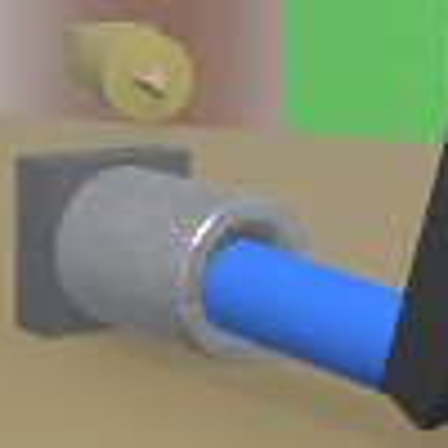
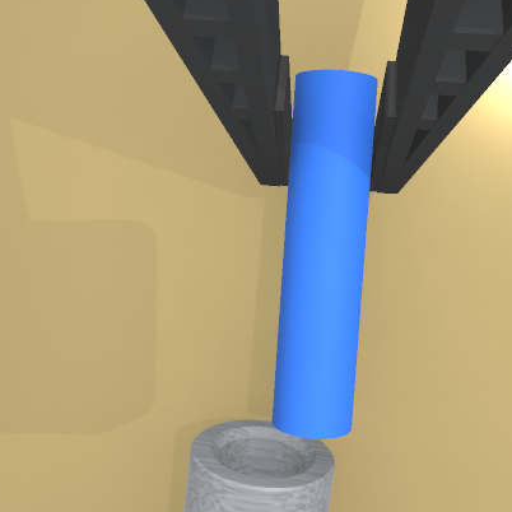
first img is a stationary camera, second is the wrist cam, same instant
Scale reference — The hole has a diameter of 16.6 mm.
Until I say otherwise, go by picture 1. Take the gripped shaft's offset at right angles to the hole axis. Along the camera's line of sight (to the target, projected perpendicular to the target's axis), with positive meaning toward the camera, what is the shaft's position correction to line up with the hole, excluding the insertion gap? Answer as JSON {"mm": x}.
{"mm": -8.2}
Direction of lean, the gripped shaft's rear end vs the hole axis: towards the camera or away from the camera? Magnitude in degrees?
Away, 4°
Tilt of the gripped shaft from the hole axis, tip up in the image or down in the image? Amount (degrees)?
Up, 3°
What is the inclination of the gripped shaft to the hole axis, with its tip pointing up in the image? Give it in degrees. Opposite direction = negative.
3
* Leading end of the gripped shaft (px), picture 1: (237, 285)
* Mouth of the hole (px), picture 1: (249, 280)
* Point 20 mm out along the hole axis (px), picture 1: (333, 305)
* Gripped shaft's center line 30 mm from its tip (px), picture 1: (378, 337)
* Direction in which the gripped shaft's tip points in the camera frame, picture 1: [-0.69, -0.27, 0.67]
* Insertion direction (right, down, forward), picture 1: [-0.66, -0.21, 0.72]
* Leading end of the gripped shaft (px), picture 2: (311, 423)
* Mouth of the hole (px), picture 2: (263, 450)
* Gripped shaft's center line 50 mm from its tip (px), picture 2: (331, 144)
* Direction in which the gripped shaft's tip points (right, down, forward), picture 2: [-0.07, 1.00, 0.06]
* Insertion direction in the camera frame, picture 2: [-0.12, 0.98, 0.13]
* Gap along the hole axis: 0.70 cm
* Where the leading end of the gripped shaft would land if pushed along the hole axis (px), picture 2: (306, 460)
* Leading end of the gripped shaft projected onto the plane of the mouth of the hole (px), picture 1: (208, 277)
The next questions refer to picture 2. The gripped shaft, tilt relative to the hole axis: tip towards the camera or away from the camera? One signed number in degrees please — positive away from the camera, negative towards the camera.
-4
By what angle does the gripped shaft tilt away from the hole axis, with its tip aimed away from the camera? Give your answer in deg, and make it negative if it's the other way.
-4
